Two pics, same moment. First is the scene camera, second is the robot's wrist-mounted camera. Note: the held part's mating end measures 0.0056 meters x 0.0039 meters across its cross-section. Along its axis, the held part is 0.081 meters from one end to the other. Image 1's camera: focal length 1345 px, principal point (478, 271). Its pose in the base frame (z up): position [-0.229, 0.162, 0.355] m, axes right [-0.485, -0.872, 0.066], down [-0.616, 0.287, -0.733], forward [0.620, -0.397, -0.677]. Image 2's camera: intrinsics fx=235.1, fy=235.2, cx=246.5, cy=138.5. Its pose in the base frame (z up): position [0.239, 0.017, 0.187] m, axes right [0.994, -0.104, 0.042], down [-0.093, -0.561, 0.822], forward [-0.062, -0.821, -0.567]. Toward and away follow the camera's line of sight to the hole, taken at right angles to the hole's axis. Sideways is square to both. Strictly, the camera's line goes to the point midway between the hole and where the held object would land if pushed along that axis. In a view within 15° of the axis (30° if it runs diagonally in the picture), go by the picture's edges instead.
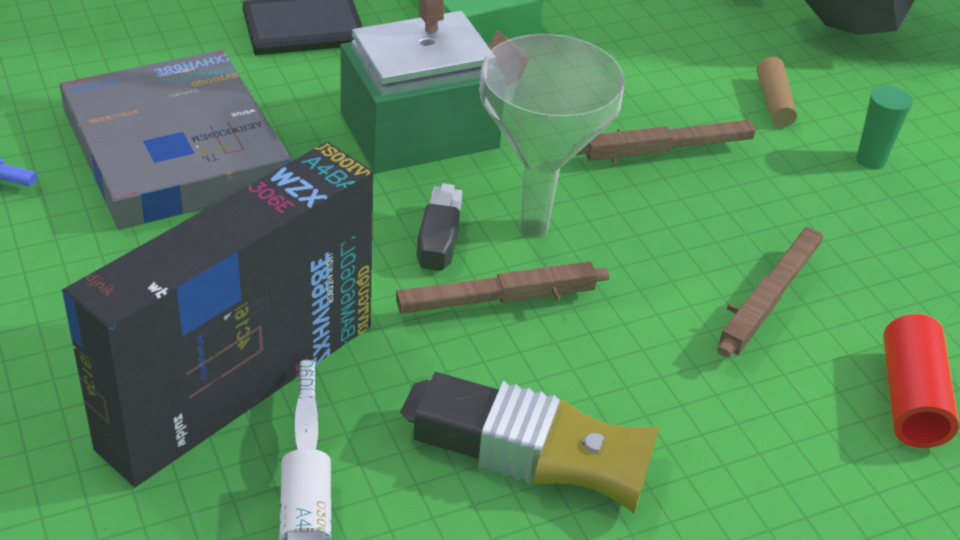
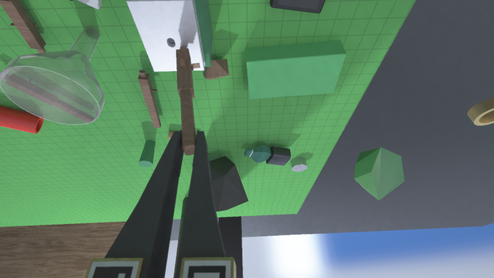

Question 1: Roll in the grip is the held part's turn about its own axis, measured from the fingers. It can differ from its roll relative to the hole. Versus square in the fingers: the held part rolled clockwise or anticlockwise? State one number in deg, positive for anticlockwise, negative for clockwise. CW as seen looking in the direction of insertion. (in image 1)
0
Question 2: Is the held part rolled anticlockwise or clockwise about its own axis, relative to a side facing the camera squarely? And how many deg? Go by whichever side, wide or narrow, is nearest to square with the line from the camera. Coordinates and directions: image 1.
Hard to tell from this view: probably between 10° anticlockwise and 41° anticlockwise. A closer look or another angle would help.
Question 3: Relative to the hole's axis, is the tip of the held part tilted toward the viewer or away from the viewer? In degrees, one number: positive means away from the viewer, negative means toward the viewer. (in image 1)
-8
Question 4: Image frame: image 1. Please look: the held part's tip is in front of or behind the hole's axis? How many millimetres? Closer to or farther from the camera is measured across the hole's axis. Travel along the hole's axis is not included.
8.1 mm behind
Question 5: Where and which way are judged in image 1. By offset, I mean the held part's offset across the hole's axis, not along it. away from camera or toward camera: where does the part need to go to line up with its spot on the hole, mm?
toward camera, 8.1 mm
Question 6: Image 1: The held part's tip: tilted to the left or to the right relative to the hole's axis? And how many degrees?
4° right
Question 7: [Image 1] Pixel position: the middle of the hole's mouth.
(427, 41)
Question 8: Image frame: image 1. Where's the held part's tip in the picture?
(431, 30)
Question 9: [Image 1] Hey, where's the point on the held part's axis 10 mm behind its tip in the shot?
(431, 8)
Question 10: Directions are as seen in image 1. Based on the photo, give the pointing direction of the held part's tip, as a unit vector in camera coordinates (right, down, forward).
[0.00, 0.82, 0.57]
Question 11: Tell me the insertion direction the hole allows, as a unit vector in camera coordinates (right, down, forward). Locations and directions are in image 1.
[-0.07, 0.73, 0.68]
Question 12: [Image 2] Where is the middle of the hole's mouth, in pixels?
(171, 42)
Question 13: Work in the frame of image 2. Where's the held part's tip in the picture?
(183, 49)
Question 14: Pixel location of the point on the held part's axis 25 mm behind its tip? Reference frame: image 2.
(184, 73)
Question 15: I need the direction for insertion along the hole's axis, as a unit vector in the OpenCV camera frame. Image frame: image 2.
[-0.04, -0.82, 0.57]
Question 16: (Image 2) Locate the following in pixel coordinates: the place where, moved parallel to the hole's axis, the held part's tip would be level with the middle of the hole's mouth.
(183, 48)
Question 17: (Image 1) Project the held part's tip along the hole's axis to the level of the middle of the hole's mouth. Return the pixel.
(431, 31)
